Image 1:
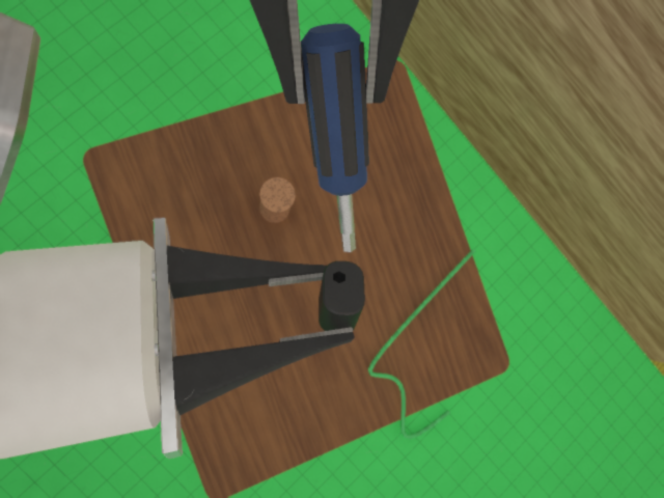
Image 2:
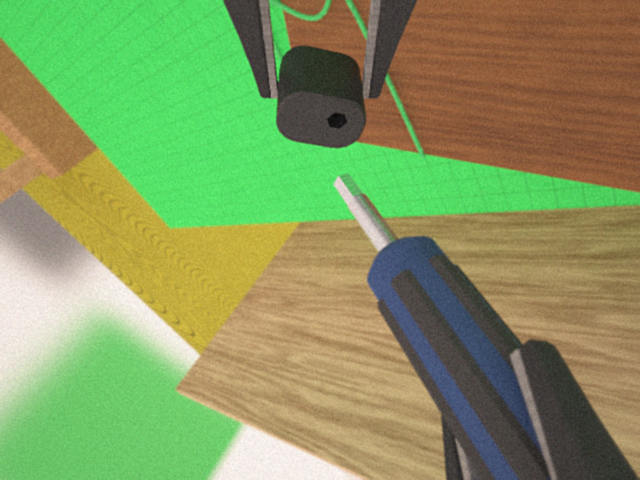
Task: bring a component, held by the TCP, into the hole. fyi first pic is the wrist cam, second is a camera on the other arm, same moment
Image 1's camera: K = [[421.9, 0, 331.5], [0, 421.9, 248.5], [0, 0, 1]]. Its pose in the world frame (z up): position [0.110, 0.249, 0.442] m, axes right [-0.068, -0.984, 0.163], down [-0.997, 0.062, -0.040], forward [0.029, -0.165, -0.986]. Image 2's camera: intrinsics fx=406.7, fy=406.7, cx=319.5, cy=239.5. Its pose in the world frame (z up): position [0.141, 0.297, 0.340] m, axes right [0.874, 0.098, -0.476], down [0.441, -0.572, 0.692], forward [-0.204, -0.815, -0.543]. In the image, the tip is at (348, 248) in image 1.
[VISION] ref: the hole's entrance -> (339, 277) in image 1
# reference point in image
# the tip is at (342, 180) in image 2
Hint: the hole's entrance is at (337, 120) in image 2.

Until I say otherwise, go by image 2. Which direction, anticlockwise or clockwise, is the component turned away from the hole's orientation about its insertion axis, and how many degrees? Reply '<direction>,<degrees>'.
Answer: anticlockwise,14.8
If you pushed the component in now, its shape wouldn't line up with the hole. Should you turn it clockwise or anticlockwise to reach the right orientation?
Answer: Turn it clockwise.
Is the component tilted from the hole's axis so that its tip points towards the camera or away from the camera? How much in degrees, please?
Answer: Away, 4.6°
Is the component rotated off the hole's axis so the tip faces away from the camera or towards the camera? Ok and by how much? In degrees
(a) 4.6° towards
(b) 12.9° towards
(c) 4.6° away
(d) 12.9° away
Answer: c
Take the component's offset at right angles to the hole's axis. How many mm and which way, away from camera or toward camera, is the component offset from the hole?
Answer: 1 mm away from the camera.
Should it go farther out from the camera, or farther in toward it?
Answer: Farther in toward the camera, 1 mm.
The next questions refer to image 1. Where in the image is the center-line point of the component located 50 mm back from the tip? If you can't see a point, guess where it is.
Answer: (339, 142)
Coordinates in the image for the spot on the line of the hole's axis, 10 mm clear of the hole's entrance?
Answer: (341, 267)
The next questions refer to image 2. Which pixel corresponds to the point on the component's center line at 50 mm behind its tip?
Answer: (440, 318)
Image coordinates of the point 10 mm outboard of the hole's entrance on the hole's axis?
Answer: (338, 141)
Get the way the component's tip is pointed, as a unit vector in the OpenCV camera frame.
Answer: [-0.39, -0.69, 0.61]
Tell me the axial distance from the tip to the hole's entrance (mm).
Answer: 25 mm
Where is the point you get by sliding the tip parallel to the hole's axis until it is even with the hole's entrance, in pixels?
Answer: (338, 124)
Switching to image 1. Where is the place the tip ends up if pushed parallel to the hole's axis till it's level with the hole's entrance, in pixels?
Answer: (341, 275)
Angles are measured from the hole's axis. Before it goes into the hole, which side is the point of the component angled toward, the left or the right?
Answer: It's angled toward the right.
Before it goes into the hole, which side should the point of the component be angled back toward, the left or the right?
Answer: It should be angled back toward the left.
